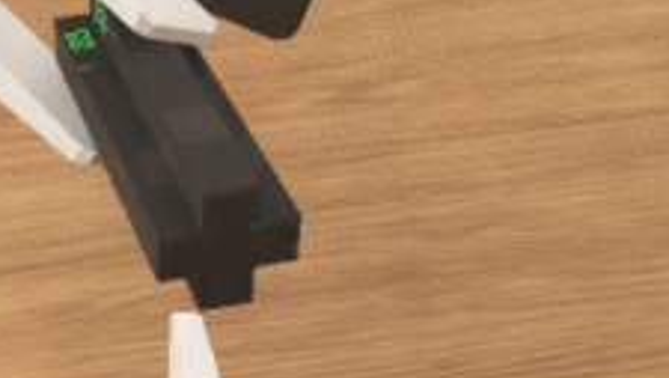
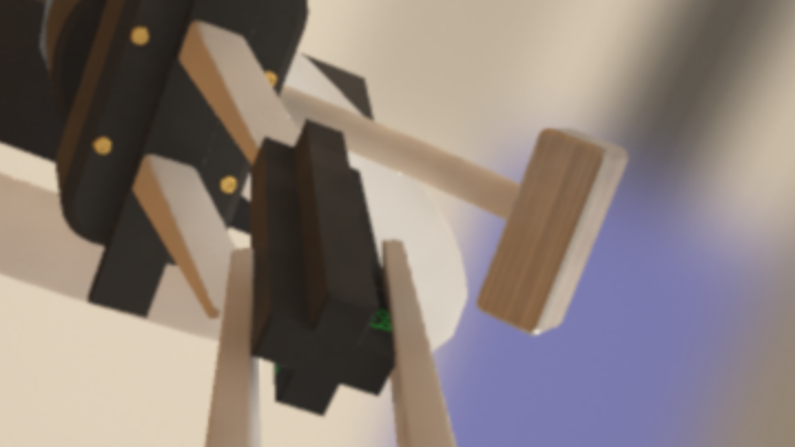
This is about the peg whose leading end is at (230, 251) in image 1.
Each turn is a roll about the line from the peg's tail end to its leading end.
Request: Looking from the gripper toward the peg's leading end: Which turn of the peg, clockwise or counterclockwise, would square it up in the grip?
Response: counterclockwise

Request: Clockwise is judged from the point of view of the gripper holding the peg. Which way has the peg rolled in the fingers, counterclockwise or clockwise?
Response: clockwise
